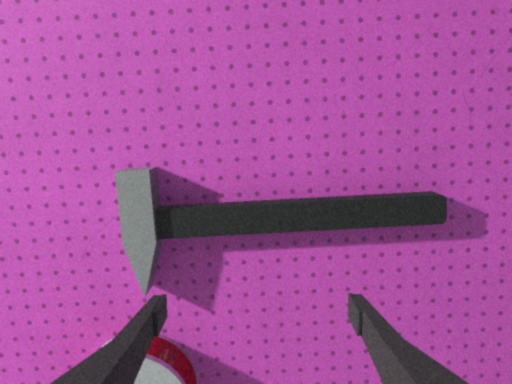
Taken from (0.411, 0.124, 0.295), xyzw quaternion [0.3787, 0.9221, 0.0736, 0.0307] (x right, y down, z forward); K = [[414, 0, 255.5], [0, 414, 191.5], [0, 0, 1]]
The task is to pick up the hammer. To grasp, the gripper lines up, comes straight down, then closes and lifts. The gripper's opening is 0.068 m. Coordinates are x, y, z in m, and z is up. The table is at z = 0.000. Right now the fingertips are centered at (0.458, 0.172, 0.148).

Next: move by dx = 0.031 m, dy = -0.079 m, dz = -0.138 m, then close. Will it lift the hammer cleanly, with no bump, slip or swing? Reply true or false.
true

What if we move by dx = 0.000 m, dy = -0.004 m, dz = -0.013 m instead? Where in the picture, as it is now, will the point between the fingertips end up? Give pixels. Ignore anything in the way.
(249, 284)

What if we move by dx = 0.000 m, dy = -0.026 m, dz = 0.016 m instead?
(201, 272)

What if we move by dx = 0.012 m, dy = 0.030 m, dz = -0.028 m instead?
(284, 339)

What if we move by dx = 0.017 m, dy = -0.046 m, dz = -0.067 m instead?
(172, 212)

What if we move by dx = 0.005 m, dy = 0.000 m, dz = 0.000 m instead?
(247, 313)

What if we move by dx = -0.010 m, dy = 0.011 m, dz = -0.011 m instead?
(294, 294)

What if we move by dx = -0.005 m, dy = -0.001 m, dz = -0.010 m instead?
(264, 284)
